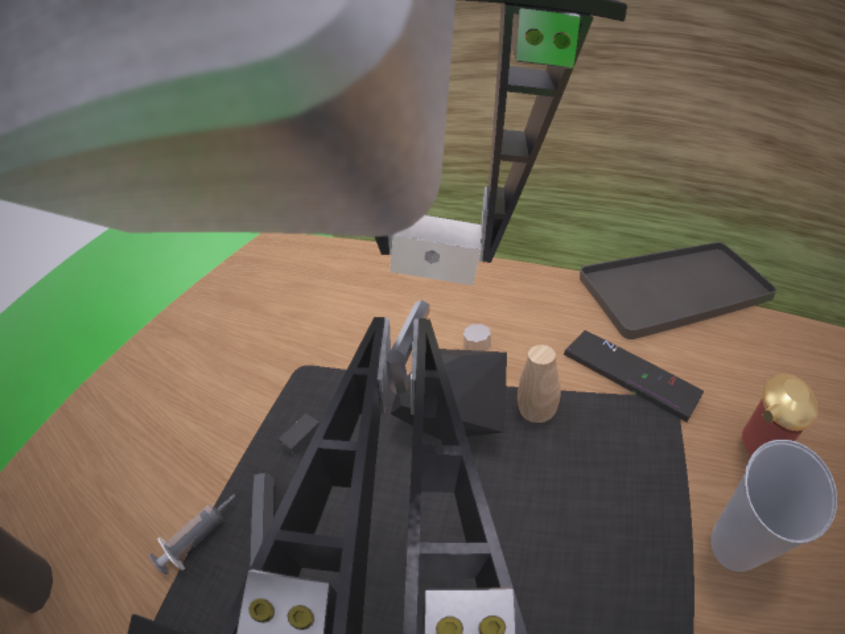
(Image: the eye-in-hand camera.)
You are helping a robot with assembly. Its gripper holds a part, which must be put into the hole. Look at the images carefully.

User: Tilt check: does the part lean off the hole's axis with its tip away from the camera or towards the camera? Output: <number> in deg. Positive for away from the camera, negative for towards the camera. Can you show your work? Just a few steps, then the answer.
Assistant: Tip at (422, 306)
30 mm back along its center line: (396, 361)
If it were straight, that would be at (412, 368)
The difference has a component of 2.4 px towards the camera
At about 2.05 px/mm, that's 2.4 / 2.05 = 1.2 mm
Its rear end leans asin(1.2 / 30) = 2° that way, so its tip points away from the camera
Final answer: +2
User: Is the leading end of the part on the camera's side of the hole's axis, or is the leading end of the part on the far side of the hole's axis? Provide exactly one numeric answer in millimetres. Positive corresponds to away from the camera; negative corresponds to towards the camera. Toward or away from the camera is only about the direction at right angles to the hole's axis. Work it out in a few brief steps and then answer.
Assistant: Tip at (422, 306), hole at (431, 257)
Gap along the axis ≈ 20.5 mm
Pushed straight in, it lands at (428, 273)
Its miss has a component of 16.4 px away from the camera
Scale that way ≈ 2.04 px/mm
Offset = 16.4 / 2.04 = 8.0 mm
Final answer: +8.0
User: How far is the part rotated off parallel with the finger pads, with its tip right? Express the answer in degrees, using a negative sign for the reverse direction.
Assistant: +15
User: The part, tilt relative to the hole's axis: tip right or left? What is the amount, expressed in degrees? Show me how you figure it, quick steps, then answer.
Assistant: Tip at (422, 306)
30 mm back along its center line: (396, 361)
If it were straight, that would be at (412, 368)
The difference has a component of 17.0 px left
At about 3.17 px/mm, that's 17.0 / 3.17 = 5.4 mm
Its rear end leans asin(5.4 / 30) = 10° that way, so its tip points right
Final answer: right, 10°
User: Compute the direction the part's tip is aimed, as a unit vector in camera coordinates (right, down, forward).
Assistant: [0.28, -0.60, 0.75]
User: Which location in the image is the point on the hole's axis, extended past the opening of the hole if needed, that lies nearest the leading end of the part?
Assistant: (426, 289)
